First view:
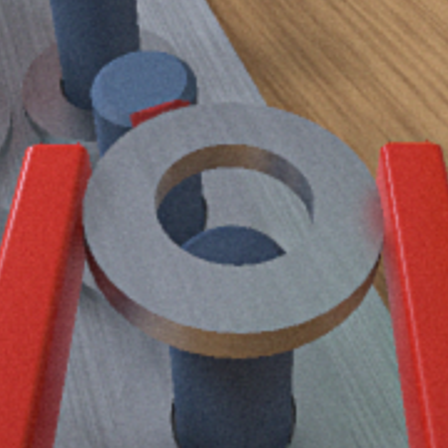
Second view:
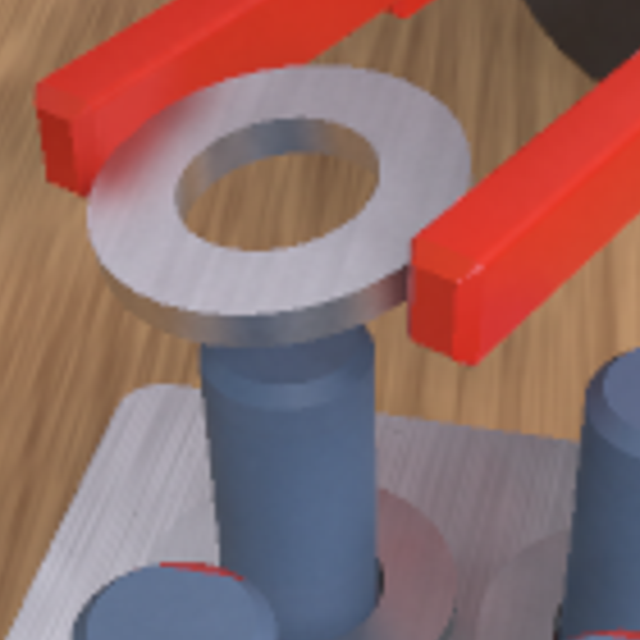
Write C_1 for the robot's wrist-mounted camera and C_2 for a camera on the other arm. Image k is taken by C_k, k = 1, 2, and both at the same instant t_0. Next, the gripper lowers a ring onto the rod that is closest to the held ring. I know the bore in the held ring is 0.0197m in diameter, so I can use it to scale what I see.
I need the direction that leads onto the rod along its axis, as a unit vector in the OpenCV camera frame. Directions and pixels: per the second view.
[0.02, 0.66, 0.75]
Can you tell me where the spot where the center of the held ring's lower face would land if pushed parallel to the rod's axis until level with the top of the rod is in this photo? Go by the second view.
(290, 326)
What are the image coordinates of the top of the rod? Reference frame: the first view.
(229, 275)
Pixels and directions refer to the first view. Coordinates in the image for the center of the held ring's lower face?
(233, 224)
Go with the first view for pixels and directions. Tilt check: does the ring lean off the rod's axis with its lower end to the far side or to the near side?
Near side
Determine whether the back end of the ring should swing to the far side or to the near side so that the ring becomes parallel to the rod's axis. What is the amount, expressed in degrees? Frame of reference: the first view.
7° to the near side
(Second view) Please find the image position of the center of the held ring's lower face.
(284, 217)
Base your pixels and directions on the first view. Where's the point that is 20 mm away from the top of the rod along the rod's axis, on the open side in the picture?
(227, 176)
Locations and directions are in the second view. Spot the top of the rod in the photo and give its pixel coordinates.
(285, 337)
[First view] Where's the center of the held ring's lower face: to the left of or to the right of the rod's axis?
Right
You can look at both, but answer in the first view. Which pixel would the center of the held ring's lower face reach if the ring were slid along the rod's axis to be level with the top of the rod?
(234, 287)
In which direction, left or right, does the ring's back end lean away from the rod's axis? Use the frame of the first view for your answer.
Right
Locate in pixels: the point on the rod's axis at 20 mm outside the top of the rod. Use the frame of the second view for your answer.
(275, 166)
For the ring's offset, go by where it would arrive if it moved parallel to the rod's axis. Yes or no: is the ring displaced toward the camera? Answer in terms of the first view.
Yes
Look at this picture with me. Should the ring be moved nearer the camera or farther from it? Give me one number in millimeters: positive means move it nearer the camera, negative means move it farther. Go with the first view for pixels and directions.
-1.8 mm
